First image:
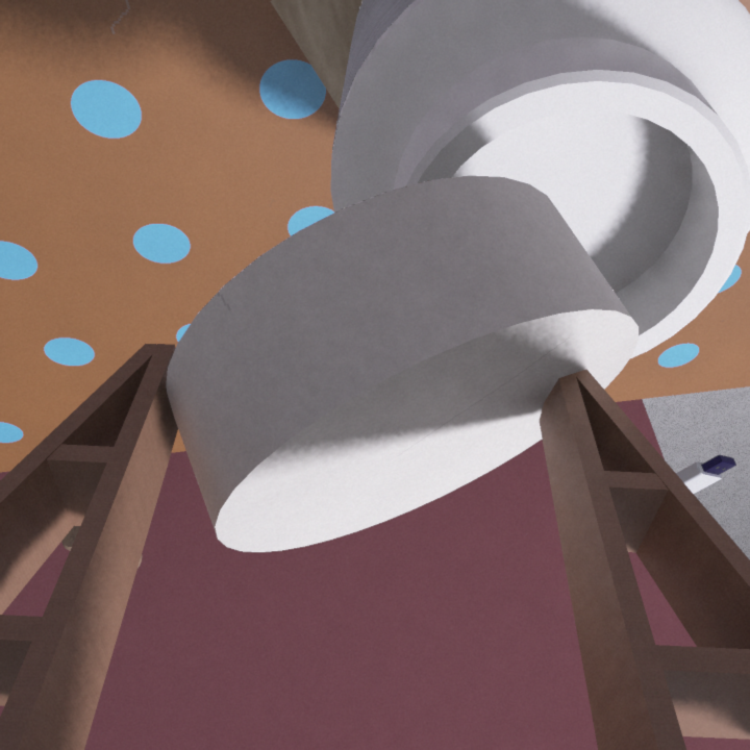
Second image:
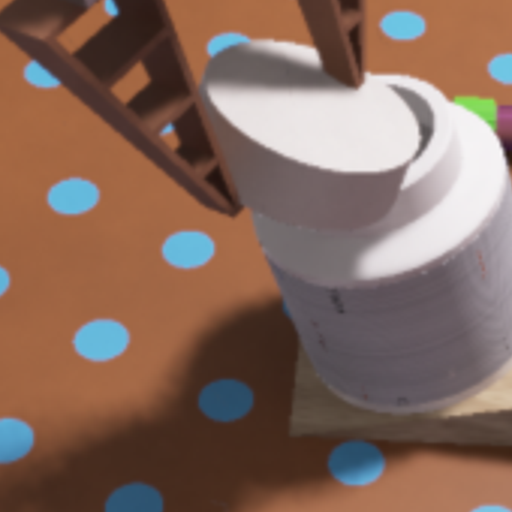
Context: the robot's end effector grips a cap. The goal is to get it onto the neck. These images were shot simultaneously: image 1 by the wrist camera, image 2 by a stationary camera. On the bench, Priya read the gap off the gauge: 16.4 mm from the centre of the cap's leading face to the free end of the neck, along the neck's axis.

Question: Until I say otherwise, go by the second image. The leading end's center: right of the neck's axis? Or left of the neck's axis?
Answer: Left

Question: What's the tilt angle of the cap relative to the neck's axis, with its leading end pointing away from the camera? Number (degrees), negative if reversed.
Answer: -2

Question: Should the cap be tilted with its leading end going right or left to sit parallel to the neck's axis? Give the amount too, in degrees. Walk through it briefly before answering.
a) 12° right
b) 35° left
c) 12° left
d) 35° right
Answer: Leading end at (292, 162)
10 mm back along its center line: (303, 132)
If it were straight, that would be at (281, 135)
The difference has a component of 21.7 px right
At about 3.84 px/mm, that's 21.7 / 3.84 = 5.7 mm
Its rear end leans asin(5.7 / 10) = 35° that way, so its leading end points left
Answer: d

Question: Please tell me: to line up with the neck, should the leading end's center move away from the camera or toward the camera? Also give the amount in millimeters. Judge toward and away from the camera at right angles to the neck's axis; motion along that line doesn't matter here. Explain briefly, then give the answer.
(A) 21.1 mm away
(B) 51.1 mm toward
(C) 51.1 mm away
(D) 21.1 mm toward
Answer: The second image: leading end at (292, 162), neck at (359, 135)
The first image: leading end at (373, 329), neck at (566, 252)
Let g be the gap along the axis, d the offset away from the second image's camera, and s the offset to the right in the second image
s ≈ -19.8 mm
In the second image it looks -1.2 mm out along the axis: 0.77 g + 0.64 d + 0.02 s = -1.2
In the first image it looks -27.5 mm across the axis (right is positive): 0.9 d + 0.43 s = -27.5
Solving: g = 16.5 mm, d = -21.1 mm
Answer: A
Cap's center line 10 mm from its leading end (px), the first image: (403, 389)
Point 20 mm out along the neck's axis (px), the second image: (341, 81)
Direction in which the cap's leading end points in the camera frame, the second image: [-0.37, 0.76, 0.54]
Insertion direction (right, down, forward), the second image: [0.18, 0.66, 0.73]
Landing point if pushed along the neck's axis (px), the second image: (309, 206)
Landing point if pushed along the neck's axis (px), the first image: (377, 263)
